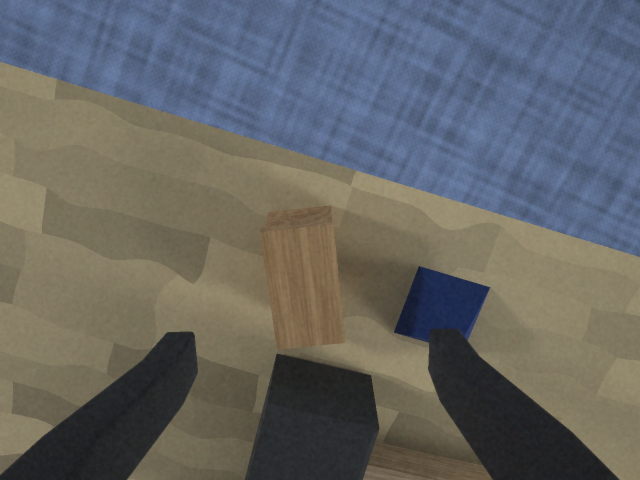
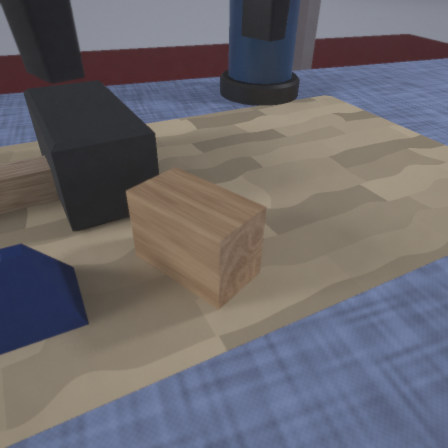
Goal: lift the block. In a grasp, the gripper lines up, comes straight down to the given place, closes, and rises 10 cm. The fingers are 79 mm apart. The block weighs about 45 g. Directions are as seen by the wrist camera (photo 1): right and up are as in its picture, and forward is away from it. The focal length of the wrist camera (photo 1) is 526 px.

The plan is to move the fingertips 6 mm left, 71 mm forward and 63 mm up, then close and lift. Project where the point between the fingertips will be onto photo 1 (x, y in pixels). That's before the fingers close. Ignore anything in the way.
[302, 187]

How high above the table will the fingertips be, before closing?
17 mm

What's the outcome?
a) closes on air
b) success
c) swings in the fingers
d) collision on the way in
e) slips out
a
